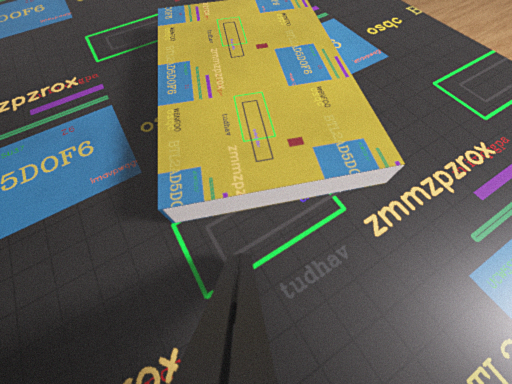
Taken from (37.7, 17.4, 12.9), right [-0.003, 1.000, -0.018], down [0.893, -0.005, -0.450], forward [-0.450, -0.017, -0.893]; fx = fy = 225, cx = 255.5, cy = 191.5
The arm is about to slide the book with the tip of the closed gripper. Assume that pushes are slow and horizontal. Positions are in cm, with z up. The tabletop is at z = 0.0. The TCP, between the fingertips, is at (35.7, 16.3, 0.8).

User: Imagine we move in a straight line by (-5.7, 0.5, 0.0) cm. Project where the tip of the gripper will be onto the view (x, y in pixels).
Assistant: (251, 170)

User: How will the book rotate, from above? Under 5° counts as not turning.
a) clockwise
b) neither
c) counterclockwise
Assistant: b
